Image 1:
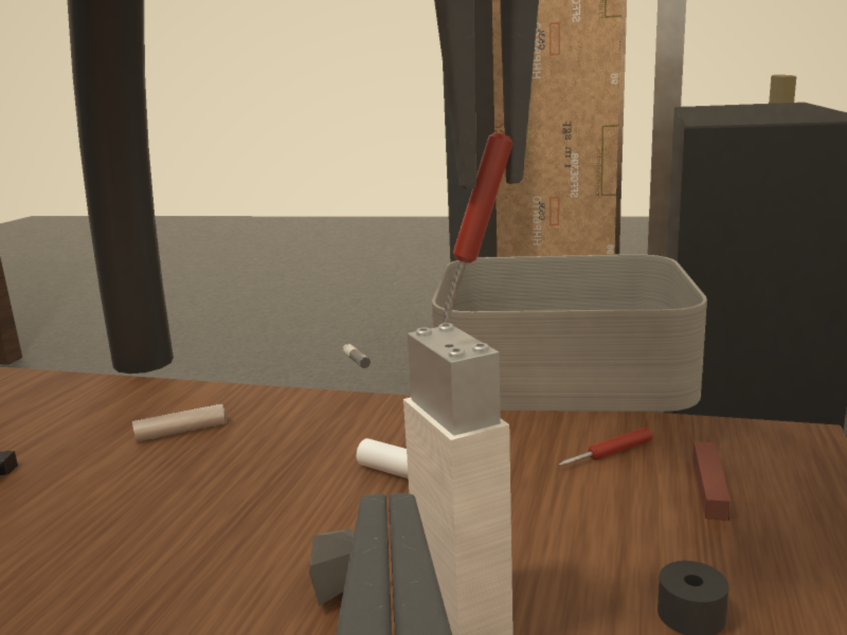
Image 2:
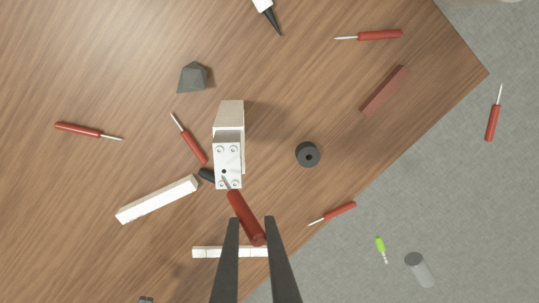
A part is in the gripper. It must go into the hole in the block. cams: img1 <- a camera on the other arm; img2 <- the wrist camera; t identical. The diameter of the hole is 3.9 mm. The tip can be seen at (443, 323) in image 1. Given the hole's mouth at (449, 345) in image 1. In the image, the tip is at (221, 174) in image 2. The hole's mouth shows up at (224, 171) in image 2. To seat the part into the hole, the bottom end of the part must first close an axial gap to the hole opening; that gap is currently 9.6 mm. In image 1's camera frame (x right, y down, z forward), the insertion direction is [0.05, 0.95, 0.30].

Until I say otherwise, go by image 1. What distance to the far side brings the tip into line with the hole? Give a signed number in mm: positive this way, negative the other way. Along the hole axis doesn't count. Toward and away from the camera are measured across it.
-1.1
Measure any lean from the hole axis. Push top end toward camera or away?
toward
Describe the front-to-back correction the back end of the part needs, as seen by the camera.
Leaning toward the camera
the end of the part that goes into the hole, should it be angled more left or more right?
right
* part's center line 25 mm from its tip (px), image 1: (461, 265)
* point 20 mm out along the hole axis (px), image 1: (447, 299)
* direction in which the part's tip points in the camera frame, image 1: [-0.28, 0.94, 0.21]
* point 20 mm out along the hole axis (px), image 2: (222, 183)
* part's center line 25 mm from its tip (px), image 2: (231, 191)
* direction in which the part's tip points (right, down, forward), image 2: [-0.40, -0.41, 0.82]
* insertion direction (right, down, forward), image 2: [-0.07, -0.38, 0.92]
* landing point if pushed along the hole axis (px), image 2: (222, 169)
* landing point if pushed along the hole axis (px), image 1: (444, 345)
